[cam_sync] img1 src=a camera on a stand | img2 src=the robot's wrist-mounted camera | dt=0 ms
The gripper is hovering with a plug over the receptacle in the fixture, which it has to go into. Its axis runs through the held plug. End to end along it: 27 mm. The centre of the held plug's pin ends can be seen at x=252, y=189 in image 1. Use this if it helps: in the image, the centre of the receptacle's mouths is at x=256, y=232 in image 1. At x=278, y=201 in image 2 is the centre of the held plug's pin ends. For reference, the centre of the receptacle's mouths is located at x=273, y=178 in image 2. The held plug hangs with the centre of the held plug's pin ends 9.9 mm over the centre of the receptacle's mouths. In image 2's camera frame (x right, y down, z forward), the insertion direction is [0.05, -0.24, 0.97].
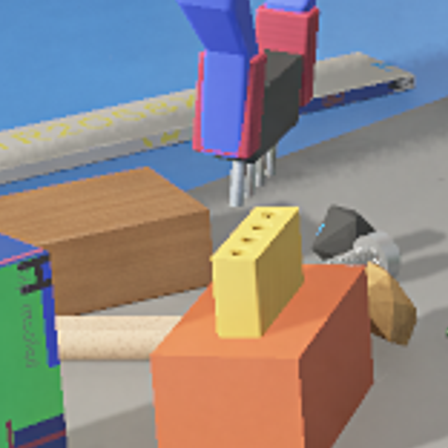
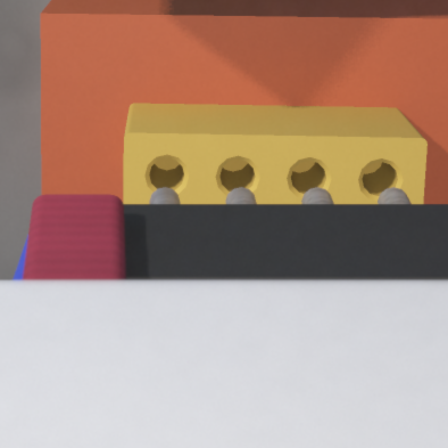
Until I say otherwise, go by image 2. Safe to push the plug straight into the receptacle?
No. Tilt the plug's tail end 2.8° left and 8.2° up in the image, pivoting on its leading end. Then guide it straight in.

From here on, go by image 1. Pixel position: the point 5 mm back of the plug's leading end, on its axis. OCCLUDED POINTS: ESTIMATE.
x=254, y=166

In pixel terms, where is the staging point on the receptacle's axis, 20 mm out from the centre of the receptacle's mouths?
x=249, y=143

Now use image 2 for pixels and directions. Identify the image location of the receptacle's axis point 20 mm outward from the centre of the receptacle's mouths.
x=288, y=228

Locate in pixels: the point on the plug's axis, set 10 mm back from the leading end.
x=291, y=241

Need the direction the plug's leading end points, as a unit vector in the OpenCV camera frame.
[0.00, -0.38, 0.93]

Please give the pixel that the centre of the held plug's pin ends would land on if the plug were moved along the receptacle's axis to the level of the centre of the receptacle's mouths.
x=271, y=178

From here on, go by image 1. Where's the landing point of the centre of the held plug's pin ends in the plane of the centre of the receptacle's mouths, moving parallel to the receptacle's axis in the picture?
x=255, y=232

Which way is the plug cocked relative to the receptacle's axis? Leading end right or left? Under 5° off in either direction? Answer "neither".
Left

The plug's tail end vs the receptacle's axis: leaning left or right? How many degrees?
8.7° right
